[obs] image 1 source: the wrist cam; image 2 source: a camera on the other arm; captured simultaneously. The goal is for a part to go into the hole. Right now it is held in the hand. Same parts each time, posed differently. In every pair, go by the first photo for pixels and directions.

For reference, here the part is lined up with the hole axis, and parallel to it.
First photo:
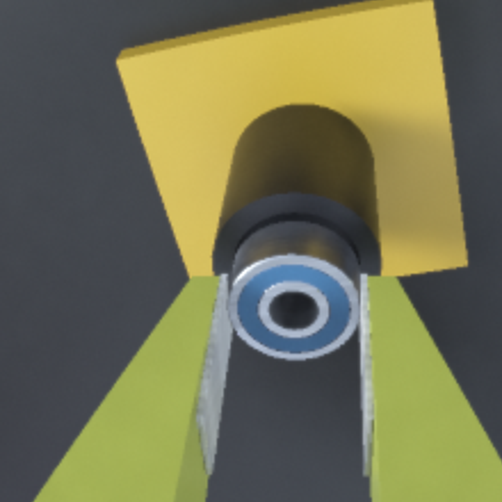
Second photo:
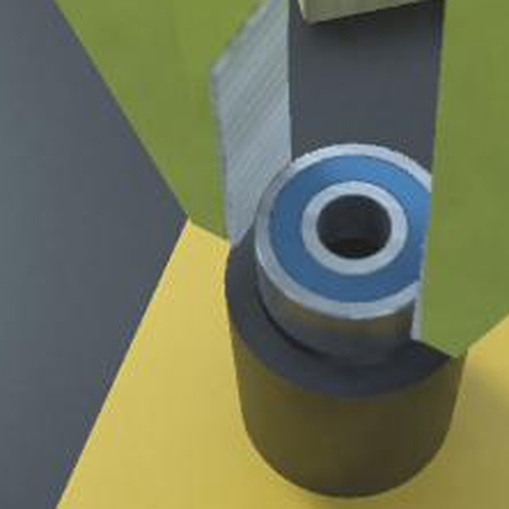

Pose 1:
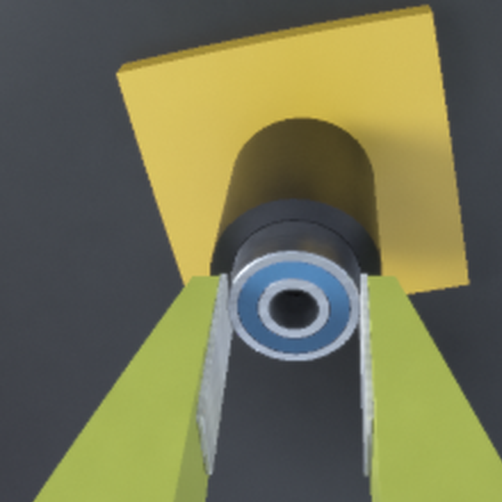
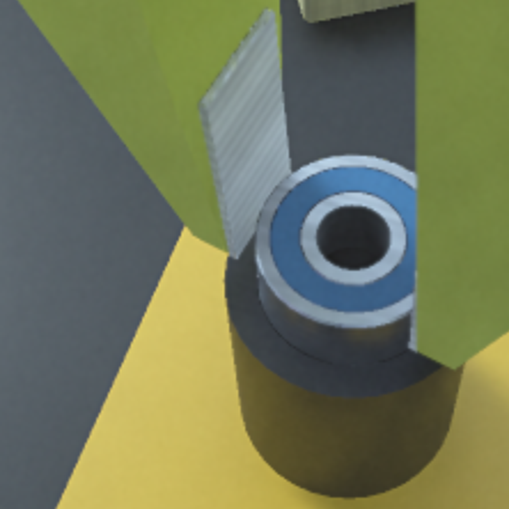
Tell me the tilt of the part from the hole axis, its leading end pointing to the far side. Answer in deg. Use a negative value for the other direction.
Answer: 0
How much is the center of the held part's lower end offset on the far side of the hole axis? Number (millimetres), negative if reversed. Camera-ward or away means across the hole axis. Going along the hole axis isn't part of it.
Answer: 0.1

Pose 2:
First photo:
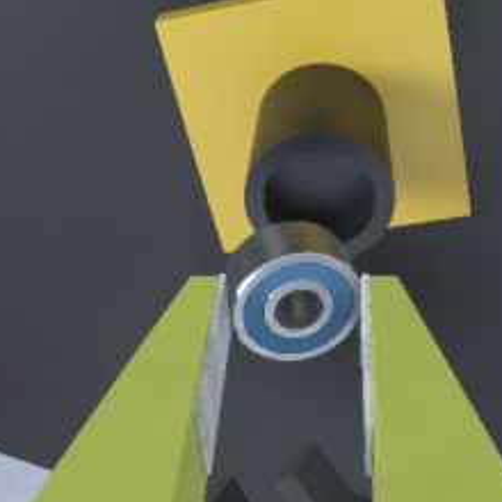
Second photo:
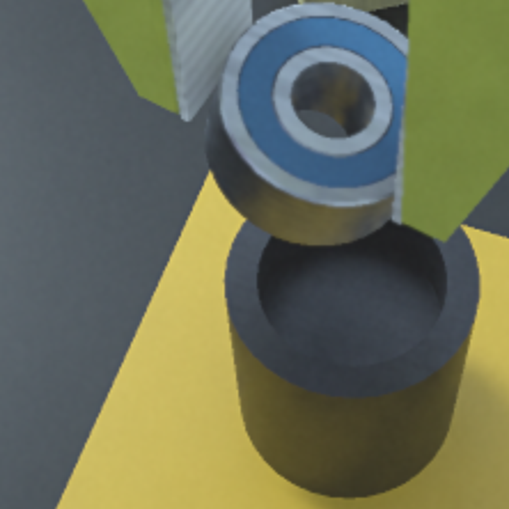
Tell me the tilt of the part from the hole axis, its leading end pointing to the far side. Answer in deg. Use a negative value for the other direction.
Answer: 2
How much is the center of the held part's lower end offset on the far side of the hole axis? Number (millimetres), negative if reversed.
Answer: 0.5
